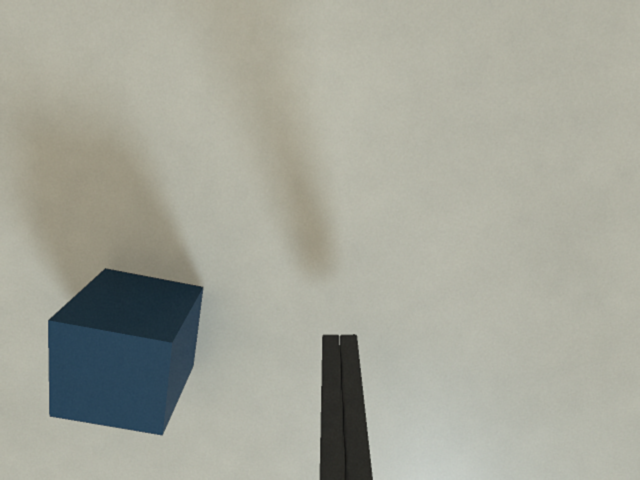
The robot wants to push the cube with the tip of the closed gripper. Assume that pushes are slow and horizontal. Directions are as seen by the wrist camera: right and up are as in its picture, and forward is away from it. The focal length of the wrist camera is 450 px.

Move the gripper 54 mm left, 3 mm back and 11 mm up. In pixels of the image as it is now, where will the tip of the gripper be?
[148, 312]

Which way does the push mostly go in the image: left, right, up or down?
left

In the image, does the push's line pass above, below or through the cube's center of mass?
Above it

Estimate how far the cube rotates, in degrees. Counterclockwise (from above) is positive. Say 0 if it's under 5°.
31
